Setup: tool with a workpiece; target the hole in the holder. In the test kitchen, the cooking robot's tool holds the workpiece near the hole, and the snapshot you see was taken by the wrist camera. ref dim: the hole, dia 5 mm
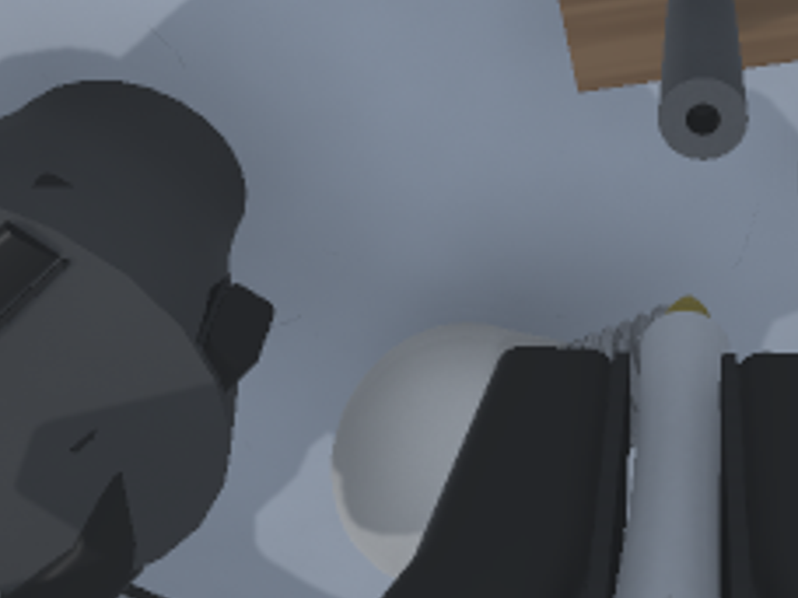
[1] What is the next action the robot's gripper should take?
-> Swing the workpiece's back end 2° to the right, pivoting on its tip. Move the workpiece 2 mm to the right and 3 mm further from the camera. Then guide it straight in.

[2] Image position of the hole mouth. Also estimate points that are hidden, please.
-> (703, 119)

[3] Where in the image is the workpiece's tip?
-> (688, 304)

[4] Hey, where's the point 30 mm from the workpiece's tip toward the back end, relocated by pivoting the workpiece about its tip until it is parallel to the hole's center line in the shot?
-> (686, 575)

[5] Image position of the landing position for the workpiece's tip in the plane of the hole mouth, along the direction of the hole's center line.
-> (690, 98)
